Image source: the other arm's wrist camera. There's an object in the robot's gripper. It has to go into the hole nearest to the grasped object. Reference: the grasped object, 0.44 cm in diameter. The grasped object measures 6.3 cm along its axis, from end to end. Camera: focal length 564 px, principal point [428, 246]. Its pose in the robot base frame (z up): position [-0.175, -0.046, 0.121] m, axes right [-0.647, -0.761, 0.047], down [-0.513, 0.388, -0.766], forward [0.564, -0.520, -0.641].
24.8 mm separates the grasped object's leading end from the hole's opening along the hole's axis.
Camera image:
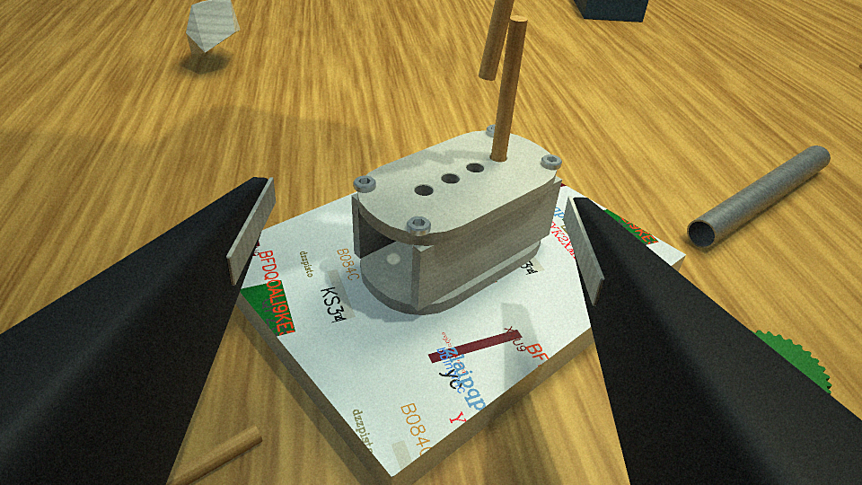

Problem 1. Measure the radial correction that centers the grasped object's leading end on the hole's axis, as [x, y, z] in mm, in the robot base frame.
[-1.6, 2.1, 0.0]

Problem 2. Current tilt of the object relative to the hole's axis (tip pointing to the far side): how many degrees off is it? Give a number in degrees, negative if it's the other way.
-7

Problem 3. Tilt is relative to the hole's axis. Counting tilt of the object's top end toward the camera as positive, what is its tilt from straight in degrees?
-7°

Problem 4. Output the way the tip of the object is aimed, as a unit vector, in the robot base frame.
[0.00, 0.16, -0.99]

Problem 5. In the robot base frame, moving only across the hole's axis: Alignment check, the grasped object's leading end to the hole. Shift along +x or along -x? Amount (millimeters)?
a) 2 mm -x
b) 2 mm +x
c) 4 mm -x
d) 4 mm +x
a

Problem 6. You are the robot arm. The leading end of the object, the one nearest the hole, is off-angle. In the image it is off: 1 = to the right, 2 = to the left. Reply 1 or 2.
2

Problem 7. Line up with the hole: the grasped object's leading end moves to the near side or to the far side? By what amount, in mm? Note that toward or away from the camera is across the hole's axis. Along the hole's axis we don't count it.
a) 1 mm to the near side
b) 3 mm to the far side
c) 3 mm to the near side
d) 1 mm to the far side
c

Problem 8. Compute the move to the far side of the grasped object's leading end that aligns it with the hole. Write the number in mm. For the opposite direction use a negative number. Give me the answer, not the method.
-3

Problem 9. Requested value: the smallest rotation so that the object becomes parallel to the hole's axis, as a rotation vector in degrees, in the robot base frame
[-9, 0, 0]

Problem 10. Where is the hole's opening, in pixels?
[475, 167]

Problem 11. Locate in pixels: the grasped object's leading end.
[486, 77]

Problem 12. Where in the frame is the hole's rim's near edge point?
[474, 172]

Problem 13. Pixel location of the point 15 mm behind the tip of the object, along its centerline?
[501, 15]

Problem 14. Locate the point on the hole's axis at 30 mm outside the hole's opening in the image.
[487, 61]

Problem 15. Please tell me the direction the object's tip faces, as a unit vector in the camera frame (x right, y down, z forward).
[-0.17, 0.82, 0.55]

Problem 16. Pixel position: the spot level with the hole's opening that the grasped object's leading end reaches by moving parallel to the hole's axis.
[476, 162]
